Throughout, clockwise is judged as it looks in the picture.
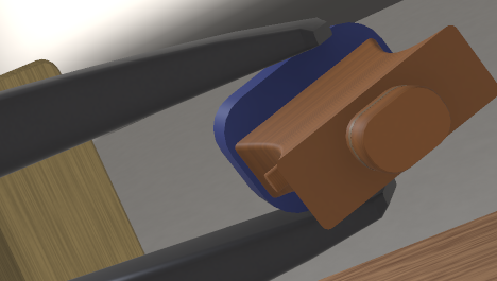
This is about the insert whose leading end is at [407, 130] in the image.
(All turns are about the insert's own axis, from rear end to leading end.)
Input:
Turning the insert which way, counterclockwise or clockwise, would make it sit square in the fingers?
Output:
clockwise
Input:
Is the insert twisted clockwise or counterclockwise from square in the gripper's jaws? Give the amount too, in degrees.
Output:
14° counterclockwise
